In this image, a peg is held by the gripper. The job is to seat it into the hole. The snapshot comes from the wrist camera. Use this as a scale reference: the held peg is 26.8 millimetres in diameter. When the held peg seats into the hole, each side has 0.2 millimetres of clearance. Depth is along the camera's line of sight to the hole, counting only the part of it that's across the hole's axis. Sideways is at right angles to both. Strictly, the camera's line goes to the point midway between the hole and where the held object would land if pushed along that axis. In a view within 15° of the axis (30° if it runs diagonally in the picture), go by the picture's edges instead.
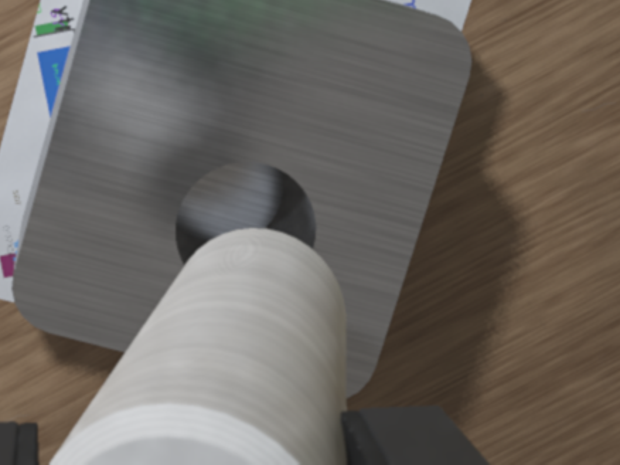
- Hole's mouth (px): [245, 231]
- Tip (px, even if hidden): [258, 311]
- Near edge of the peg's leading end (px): [228, 244]
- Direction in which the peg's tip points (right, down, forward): [0.22, -0.01, 0.98]
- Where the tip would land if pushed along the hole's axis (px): [225, 237]
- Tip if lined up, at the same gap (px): [284, 304]
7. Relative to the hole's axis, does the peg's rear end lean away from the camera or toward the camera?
Toward
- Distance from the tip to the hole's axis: 4 mm
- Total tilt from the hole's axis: 15.6°
